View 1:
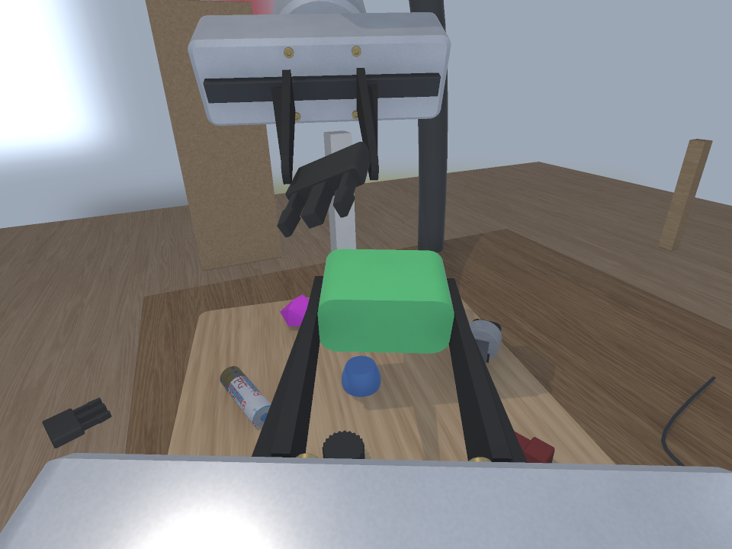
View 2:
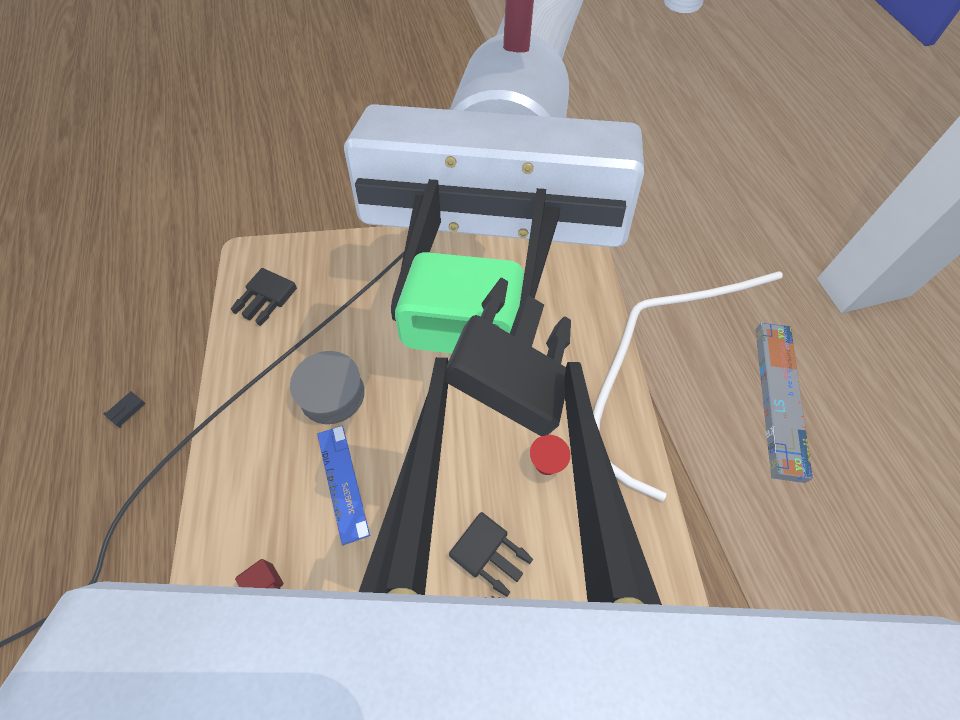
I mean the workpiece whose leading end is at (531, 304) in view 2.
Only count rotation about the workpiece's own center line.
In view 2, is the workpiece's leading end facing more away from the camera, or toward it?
Away
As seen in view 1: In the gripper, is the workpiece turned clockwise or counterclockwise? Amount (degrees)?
27.0 deg counterclockwise
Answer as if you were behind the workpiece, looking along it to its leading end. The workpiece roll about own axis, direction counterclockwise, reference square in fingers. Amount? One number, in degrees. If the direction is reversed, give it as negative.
-27.0
